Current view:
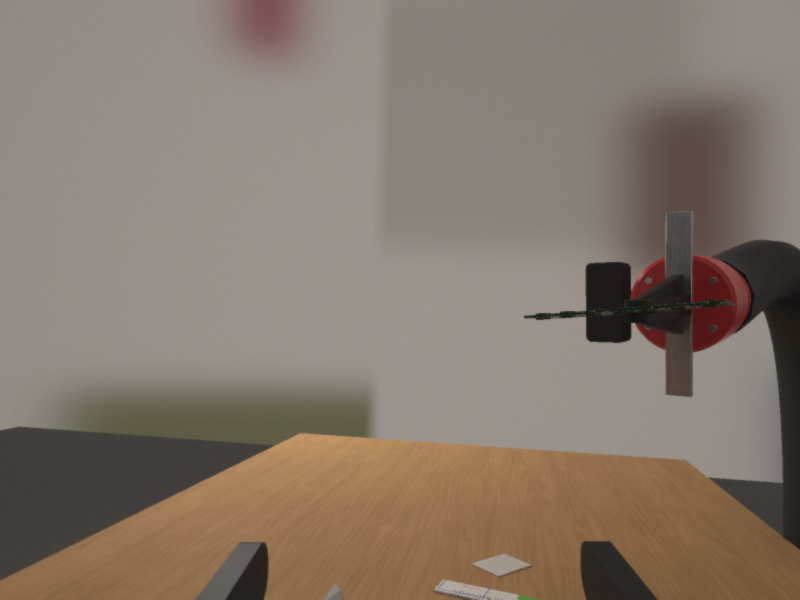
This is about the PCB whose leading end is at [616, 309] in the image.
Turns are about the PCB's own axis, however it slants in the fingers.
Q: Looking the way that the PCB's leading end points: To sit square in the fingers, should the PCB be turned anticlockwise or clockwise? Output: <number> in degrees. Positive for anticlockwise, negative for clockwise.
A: 6
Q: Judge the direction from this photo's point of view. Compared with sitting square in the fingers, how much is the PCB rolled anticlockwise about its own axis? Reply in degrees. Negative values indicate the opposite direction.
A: 6
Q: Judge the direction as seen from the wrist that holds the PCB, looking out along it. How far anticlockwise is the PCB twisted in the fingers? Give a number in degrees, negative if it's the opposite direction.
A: -6
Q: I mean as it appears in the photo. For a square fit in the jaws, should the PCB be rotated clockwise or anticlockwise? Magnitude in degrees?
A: 6° clockwise
